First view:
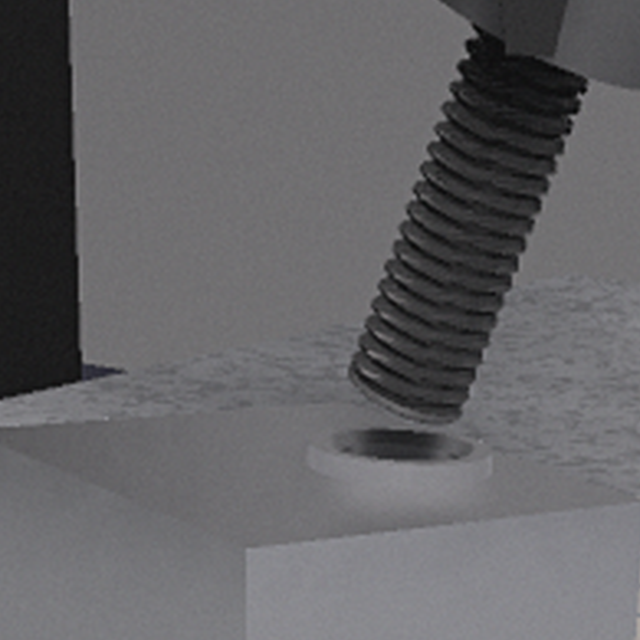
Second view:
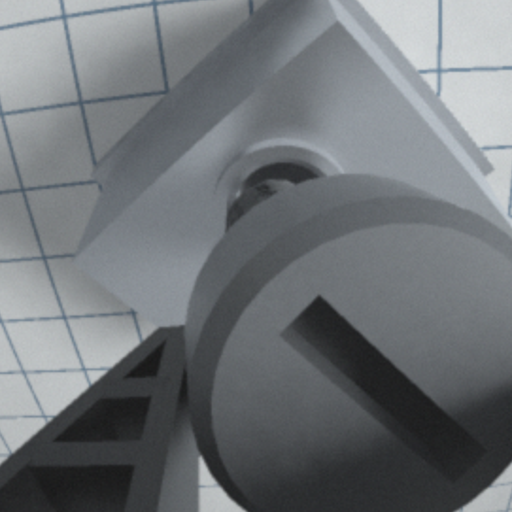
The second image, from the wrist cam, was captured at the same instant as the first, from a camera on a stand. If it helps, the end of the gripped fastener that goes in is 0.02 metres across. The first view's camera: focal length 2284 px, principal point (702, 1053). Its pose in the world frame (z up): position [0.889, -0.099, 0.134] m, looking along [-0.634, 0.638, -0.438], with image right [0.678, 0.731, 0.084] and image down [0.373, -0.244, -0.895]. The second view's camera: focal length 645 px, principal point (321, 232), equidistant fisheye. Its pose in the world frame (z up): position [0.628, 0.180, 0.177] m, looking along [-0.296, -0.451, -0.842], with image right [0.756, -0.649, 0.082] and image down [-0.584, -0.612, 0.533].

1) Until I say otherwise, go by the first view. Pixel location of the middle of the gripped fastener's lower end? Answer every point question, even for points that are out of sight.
(403, 396)
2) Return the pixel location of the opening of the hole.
(400, 444)
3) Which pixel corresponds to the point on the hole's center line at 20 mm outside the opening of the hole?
(403, 317)
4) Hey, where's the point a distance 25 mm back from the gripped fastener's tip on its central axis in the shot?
(457, 252)
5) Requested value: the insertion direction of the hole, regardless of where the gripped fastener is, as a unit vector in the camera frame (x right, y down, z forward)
[-0.08, 0.90, 0.44]
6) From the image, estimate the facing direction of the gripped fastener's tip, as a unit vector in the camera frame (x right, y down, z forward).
[-0.41, 0.76, 0.51]
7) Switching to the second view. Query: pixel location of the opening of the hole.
(282, 208)
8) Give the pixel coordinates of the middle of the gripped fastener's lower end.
(272, 226)
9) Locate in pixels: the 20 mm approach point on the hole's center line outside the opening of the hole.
(286, 261)
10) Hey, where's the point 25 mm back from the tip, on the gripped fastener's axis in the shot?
(293, 257)
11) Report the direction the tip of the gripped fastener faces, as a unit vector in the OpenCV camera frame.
[-0.22, -0.22, 0.95]
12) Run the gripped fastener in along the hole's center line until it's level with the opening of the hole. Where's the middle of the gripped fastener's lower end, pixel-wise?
(271, 208)
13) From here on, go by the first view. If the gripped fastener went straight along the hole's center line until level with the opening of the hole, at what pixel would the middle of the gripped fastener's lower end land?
(402, 441)
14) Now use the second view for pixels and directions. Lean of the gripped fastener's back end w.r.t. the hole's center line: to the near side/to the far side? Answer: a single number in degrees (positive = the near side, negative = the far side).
+19
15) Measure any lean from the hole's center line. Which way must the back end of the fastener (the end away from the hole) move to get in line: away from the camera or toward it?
Away from the camera
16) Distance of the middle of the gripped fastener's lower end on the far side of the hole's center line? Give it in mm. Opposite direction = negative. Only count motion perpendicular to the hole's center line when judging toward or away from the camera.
-0.1
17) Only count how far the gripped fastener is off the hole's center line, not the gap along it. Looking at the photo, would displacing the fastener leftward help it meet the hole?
No
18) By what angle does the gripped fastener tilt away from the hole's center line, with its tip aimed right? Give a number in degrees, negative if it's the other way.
-8
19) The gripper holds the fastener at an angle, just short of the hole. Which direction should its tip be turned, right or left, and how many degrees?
Right, 8 degrees
